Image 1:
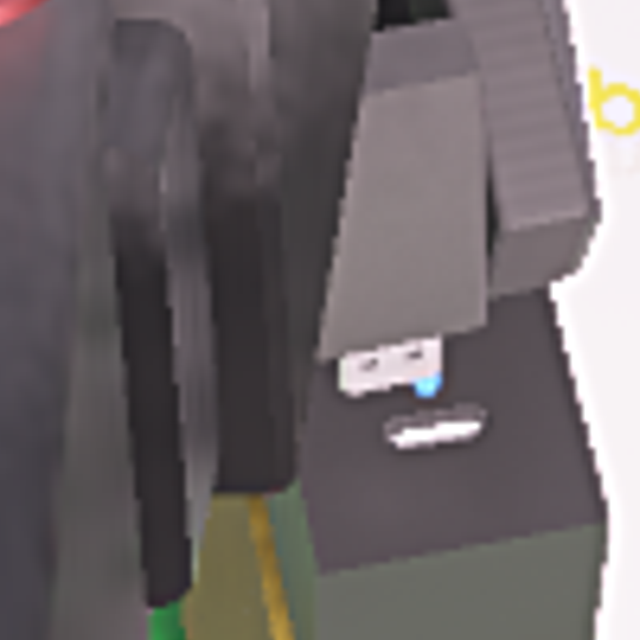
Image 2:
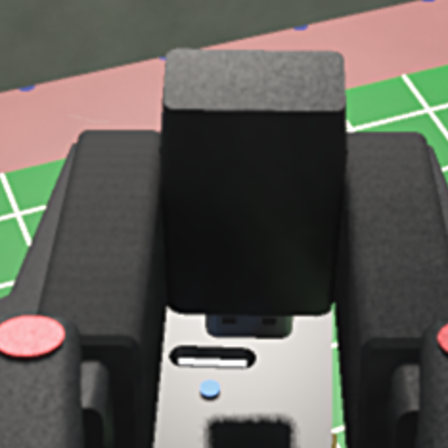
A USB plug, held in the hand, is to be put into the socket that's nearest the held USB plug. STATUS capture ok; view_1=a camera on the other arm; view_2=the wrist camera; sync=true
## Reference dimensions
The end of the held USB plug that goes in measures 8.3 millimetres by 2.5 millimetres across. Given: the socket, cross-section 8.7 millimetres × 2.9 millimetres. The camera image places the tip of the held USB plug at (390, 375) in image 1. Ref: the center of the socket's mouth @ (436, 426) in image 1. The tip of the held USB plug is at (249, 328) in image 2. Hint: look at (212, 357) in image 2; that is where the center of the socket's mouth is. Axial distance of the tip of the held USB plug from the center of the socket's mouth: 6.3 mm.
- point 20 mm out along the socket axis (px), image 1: (446, 293)
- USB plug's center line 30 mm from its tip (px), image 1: (383, 113)
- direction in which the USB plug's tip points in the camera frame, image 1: [-0.04, 0.78, 0.63]
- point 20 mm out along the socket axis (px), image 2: (210, 210)
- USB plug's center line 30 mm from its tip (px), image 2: (253, 126)
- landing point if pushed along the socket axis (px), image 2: (248, 372)
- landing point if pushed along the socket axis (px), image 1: (387, 416)

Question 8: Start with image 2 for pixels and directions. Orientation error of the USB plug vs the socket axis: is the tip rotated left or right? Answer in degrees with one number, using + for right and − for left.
-0.4

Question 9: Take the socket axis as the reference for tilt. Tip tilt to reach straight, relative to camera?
9.5° toward the camera.

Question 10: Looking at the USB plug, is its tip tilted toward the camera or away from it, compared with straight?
away

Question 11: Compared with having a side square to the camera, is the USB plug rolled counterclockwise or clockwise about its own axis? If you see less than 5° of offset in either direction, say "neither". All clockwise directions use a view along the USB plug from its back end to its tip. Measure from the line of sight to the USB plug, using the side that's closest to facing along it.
neither

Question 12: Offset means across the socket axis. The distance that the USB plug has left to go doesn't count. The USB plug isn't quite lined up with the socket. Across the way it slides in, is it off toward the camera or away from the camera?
toward

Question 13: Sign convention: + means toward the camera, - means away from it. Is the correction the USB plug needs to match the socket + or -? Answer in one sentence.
The correction is -.

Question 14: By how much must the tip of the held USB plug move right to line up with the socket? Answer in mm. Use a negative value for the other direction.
-4

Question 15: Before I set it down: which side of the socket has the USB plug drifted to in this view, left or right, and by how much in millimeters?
Right, 4 millimeters
